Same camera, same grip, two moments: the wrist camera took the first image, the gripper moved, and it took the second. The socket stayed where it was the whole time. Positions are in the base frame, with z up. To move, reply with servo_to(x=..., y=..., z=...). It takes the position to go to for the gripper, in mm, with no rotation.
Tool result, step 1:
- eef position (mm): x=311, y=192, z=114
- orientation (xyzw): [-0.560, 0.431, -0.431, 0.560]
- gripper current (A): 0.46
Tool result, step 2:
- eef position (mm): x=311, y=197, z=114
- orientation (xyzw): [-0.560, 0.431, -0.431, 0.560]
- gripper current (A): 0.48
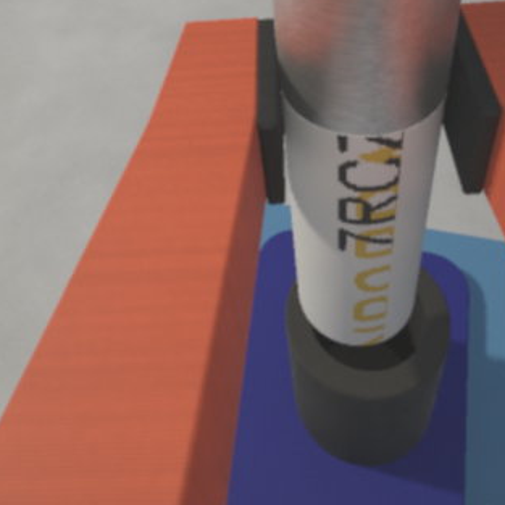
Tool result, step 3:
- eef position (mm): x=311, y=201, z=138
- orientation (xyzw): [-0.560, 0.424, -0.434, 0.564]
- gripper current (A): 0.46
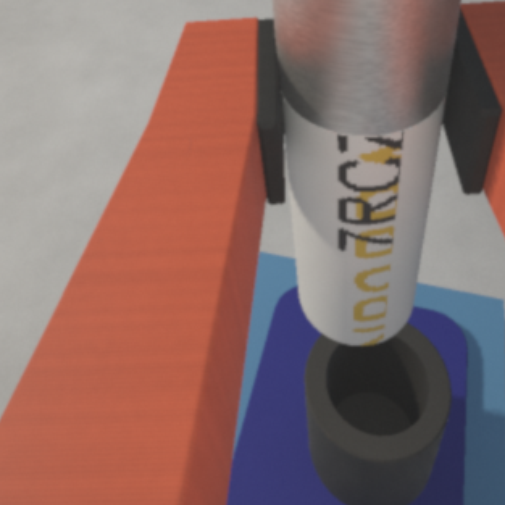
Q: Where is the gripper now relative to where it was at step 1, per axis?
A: x=0, y=9, z=24
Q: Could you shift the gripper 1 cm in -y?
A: servo_to(x=311, y=191, z=138)
